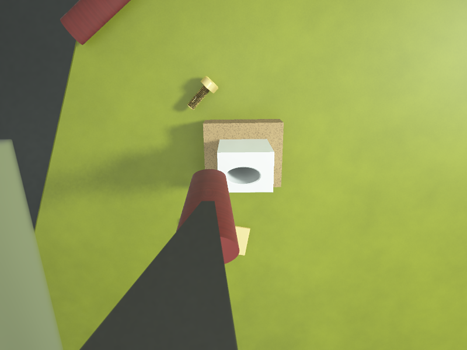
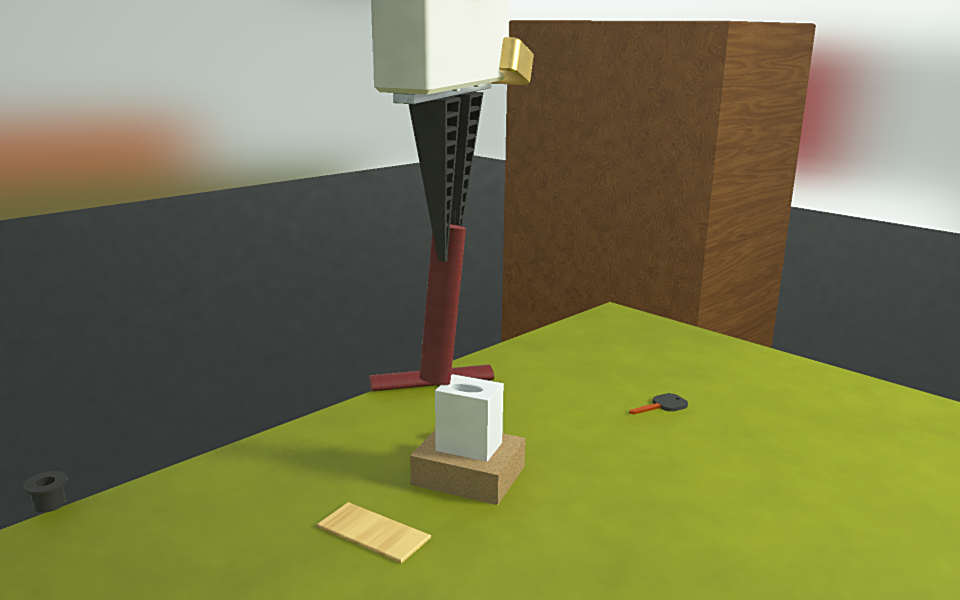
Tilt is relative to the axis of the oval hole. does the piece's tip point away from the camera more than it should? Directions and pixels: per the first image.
yes
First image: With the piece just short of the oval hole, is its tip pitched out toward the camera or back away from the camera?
Back away from the camera
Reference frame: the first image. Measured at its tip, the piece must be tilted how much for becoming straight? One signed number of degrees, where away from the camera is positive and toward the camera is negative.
-5°
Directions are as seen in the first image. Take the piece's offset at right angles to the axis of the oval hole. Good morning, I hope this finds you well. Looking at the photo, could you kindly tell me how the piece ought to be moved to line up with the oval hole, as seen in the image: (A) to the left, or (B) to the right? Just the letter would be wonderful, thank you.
B
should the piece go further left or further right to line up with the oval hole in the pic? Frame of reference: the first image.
further right
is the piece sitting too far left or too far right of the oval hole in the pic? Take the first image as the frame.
too far left
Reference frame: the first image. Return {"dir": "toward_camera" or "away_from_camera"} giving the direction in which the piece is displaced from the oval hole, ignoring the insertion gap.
{"dir": "away_from_camera"}
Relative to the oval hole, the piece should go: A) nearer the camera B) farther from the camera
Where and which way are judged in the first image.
A
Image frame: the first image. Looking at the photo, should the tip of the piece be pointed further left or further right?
It should be pointed further right.
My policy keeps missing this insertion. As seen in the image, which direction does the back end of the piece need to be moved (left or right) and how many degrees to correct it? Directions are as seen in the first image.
Left, 3 degrees
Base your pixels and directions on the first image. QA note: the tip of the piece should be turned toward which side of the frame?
Right
